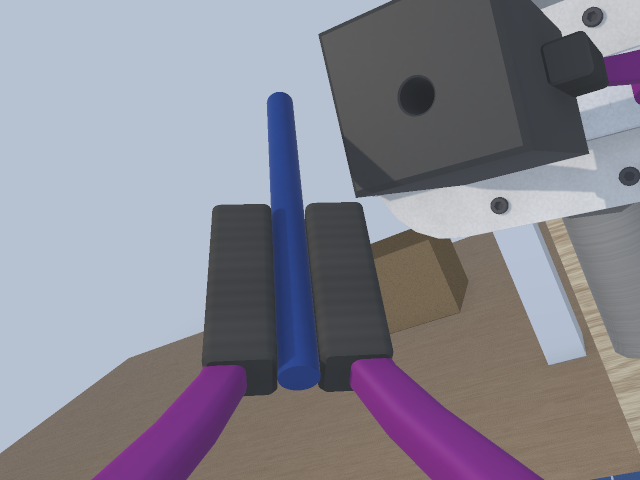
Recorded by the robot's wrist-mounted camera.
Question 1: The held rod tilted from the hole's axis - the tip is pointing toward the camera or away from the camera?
Away
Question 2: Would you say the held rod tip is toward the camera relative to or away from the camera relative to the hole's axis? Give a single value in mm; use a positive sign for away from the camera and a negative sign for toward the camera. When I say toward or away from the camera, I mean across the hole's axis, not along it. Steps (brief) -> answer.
Tip at [279, 103], hole at [416, 95]
Gap along the axis ≈ 1.7 mm
Pushed straight in, it lands at [285, 104]
Its miss has a component of 126.4 px away from the camera
Scale that way ≈ 5.77 px/mm
Offset = 126.4 / 5.77 = 21.9 mm
=> 21.9
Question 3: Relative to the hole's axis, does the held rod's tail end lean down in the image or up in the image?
Down
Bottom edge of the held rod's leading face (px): [277, 114]
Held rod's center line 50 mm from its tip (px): [298, 368]
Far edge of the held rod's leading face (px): [267, 106]
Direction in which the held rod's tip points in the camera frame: [-0.09, -0.68, 0.72]
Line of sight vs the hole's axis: 23°
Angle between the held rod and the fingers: 0°
